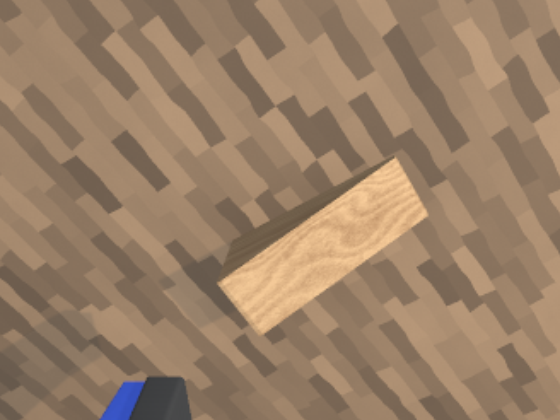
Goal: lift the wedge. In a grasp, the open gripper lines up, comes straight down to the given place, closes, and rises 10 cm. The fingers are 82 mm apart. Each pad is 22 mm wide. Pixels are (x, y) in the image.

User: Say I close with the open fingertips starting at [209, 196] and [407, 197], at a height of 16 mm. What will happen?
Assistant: It slips out of the fingers as they lift.
